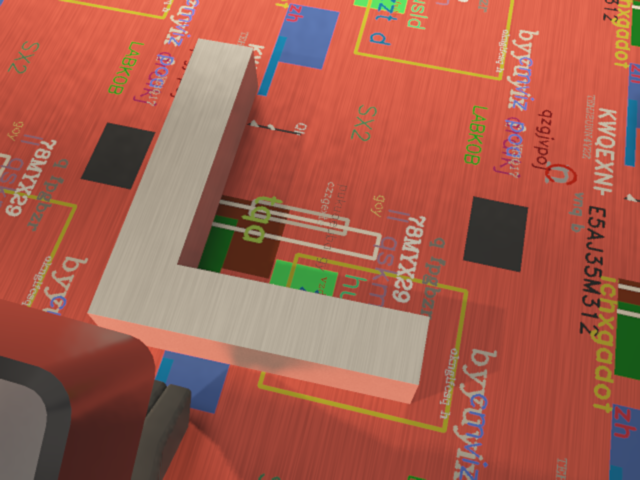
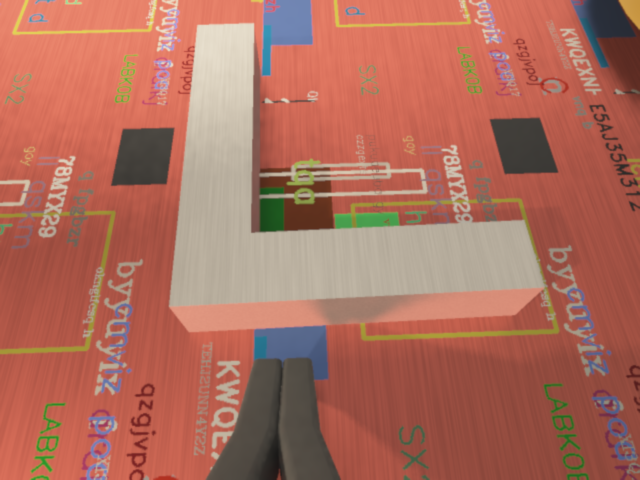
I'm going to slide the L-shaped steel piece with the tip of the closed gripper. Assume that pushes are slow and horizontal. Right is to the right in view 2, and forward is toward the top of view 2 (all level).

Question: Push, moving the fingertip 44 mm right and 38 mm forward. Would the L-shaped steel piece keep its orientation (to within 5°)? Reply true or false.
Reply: false

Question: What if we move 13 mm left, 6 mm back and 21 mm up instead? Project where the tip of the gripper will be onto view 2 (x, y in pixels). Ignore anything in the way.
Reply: (230, 386)

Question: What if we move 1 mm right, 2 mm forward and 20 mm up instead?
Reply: (284, 359)
